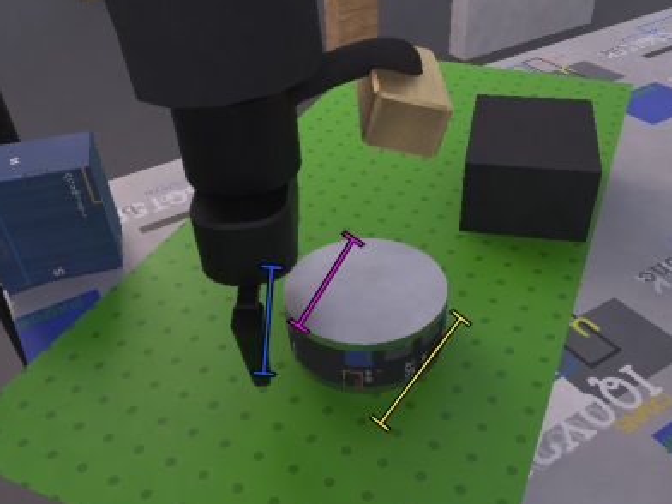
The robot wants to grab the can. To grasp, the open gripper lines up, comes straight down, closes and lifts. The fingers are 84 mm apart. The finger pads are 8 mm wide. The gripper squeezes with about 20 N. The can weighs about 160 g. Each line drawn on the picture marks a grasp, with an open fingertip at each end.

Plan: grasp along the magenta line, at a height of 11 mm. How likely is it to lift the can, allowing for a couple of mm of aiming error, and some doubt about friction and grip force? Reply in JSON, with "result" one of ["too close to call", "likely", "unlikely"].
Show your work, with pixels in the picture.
Open fingertips: (298, 326) and (353, 239)
Way in: a finger hits the can at (299, 297).
Answer: {"result": "unlikely"}
